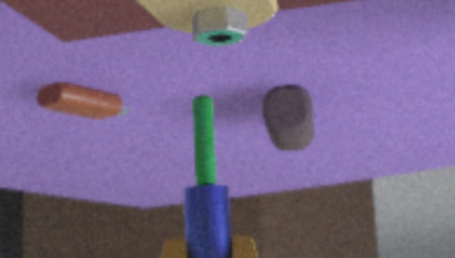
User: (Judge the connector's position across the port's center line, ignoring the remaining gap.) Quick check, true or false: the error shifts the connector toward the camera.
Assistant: False
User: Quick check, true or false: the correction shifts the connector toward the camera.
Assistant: True
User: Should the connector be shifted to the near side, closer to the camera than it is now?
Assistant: Yes
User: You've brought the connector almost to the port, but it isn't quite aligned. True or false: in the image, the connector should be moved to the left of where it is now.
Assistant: False
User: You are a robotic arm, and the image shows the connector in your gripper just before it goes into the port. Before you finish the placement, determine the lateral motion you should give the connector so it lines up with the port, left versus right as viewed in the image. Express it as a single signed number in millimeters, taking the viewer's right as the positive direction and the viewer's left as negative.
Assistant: +3.9 mm
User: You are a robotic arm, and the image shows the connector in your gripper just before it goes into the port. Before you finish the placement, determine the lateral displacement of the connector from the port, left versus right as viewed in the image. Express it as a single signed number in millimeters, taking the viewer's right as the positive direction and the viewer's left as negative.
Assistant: -3.9 mm
